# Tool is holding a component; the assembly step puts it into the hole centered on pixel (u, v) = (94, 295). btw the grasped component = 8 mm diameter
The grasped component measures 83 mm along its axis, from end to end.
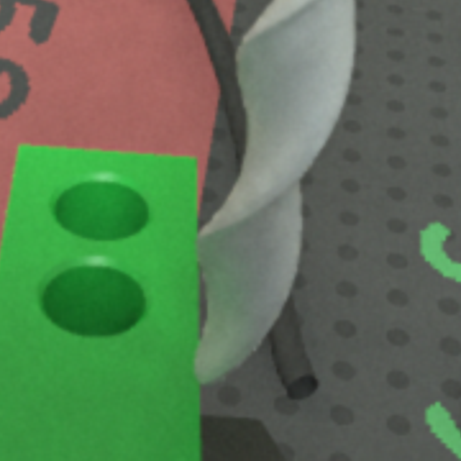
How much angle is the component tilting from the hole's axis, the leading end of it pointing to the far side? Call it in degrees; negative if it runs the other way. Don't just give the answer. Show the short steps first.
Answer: If it were straight, the component would be seen about 48° from end-on
It's seen about 35° from end-on
Its tail end leans 48 - 35 = 13° to the near side, so its leading end points to the far side
Answer: 13
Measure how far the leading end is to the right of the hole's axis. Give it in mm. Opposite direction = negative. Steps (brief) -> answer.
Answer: Leading end at (223, 345), hole at (94, 295)
Gap along the axis ≈ 3.2 mm
Pushed straight in, it lands at (219, 375)
Its miss has a component of 131.8 px right
Scale that way ≈ 11.85 px/mm
Offset = 131.8 / 11.85 = 11.1 mm
Answer: 11.1
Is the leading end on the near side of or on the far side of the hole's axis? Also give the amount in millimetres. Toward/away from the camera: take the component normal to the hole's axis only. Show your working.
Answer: Leading end at (223, 345), hole at (94, 295)
Gap along the axis ≈ 3.2 mm
Pushed straight in, it lands at (219, 375)
Its miss has a component of 67.1 px to the near side
Scale that way ≈ 8.58 px/mm
Offset = 67.1 / 8.58 = 7.8 mm
Answer: Near side, 7.8 mm
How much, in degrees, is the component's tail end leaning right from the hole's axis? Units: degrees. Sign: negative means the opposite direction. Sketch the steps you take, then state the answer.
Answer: Leading end at (223, 345)
30 mm back along its center line: (288, 85)
If it were straight, that would be at (263, 23)
The difference has a component of 25.9 px right
At about 14.0 px/mm, that's 25.9 / 14.0 = 1.8 mm
Its tail end leans asin(1.8 / 30) = 3° that way, so its leading end points left
Answer: 3
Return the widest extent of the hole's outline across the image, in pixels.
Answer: 103 px
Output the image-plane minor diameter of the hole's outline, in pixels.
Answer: 72 px
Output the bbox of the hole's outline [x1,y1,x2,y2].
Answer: [43, 259, 146, 332]
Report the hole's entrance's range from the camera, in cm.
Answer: 13.2 cm
